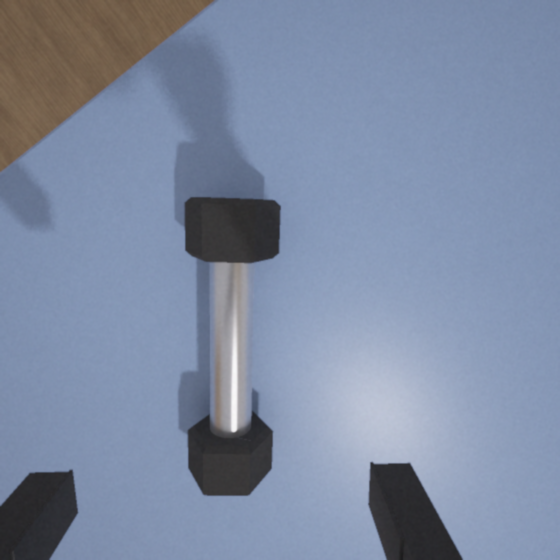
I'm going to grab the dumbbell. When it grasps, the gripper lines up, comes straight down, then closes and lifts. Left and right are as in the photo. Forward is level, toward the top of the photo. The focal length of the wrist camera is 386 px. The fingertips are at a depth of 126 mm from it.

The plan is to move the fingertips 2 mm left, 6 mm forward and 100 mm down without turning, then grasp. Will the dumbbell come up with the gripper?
Yes.

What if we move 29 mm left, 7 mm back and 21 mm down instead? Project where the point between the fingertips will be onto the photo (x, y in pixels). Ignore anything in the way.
[155, 463]

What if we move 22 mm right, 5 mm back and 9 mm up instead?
[292, 522]

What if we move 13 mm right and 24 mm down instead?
[263, 441]
